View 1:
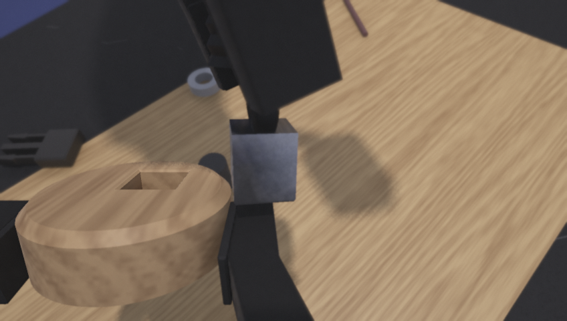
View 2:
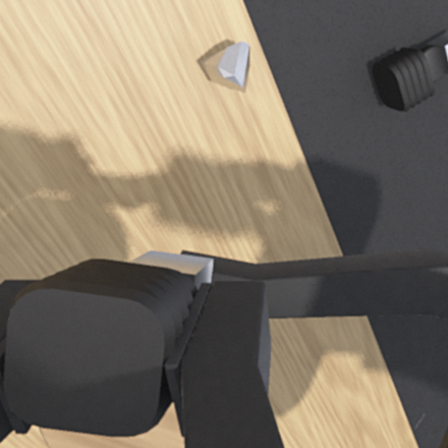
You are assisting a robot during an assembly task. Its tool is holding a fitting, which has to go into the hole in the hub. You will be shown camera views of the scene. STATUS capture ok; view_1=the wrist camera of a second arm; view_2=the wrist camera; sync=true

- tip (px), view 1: [261, 191]
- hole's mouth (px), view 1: [155, 178]
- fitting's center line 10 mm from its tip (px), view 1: [261, 152]
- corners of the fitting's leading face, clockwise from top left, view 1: [232, 181], [283, 178], [293, 201], [235, 205]
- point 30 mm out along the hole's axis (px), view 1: [141, 64]
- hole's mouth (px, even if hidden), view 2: [105, 384]
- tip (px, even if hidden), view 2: [179, 284]
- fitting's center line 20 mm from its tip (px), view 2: [149, 309]
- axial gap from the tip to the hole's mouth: 1 mm
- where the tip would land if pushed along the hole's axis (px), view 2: [180, 283]
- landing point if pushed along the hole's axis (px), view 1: [261, 193]

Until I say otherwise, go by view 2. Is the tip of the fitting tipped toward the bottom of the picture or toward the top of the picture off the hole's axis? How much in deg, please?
0°

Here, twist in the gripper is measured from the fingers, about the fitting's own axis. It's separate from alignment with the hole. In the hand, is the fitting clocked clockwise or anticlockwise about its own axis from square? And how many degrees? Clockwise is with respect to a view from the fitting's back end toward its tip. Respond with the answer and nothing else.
8° clockwise

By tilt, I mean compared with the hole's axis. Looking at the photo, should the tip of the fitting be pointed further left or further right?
It should be pointed further right.

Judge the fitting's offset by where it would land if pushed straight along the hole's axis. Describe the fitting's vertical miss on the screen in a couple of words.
Too far up

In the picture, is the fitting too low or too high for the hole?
It's too high in the picture.

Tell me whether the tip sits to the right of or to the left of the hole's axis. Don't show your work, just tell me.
right

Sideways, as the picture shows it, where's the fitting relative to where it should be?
Too far right

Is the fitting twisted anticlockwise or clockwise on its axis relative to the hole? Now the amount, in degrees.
11° anticlockwise

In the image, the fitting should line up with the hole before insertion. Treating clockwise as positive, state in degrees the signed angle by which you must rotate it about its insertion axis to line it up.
+11°
